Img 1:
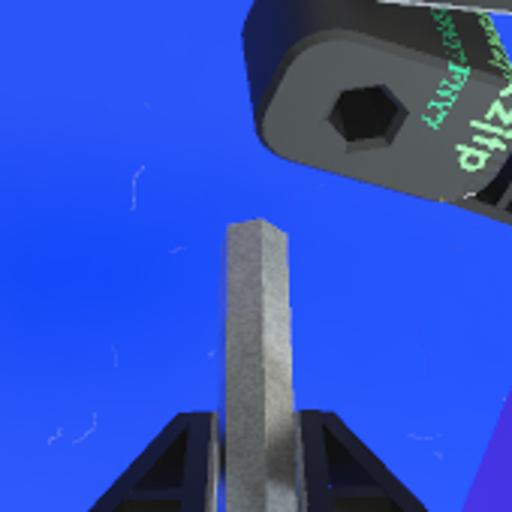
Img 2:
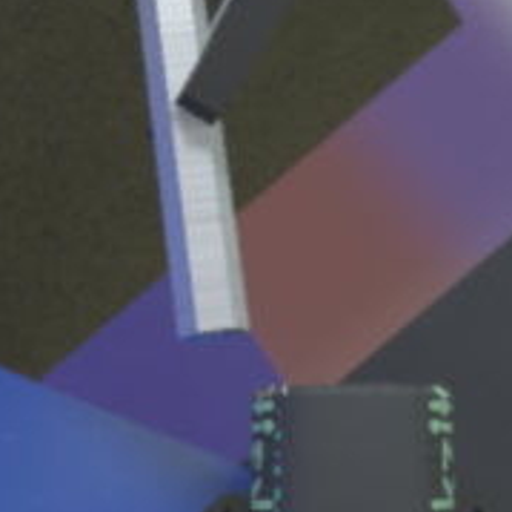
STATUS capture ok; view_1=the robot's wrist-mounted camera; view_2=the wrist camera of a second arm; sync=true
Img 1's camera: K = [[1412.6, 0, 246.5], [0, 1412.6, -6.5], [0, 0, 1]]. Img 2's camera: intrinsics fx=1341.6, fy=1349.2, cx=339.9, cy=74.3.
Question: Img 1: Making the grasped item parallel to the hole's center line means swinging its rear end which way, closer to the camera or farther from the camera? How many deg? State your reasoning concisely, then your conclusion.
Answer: If it were straight, the grasped item would be seen about 42° from end-on
It's seen about 49° from end-on
Its rear end leans 49 - 42 = 7° farther from the camera, so its leading end points closer to the camera
Final answer: Closer, 7°
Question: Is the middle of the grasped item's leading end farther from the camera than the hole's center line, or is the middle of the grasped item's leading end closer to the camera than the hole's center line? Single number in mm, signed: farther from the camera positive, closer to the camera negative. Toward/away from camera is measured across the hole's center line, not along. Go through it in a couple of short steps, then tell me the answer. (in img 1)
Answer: Img 1: leading end at (253, 237), hole at (364, 119)
Img 2: leading end at (214, 338), hole at (347, 397)
Let g be the gap along the axis, d the offset away from img 1's camera, and s the offset to the right in img 1
s ≈ -18.6 mm
In img 1 it looks 12.3 mm out along the axis: 0.62 g + 0.79 d + 0.06 s = 12.3
In img 2 it looks 8.1 mm out along the axis: 1.0 g + 0.04 d + 0.05 s = 8.1
Solving: g = 8.6 mm, d = 10.2 mm
Final answer: 10.2
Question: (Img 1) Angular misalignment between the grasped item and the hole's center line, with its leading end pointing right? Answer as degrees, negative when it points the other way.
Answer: 6
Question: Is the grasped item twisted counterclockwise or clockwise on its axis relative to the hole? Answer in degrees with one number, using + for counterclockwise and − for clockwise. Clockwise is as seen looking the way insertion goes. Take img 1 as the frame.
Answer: 10
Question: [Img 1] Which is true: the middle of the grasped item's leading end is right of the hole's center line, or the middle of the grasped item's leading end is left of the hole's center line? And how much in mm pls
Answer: Left, 18.6 mm
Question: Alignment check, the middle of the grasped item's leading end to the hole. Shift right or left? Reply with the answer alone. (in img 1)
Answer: Right
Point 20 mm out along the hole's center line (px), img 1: (388, 211)
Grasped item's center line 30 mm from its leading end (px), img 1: (255, 423)
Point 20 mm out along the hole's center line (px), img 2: (346, 245)
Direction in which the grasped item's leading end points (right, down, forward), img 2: [0.16, 0.94, -0.31]
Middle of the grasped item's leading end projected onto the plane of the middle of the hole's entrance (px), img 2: (213, 403)
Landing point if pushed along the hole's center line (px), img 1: (247, 197)
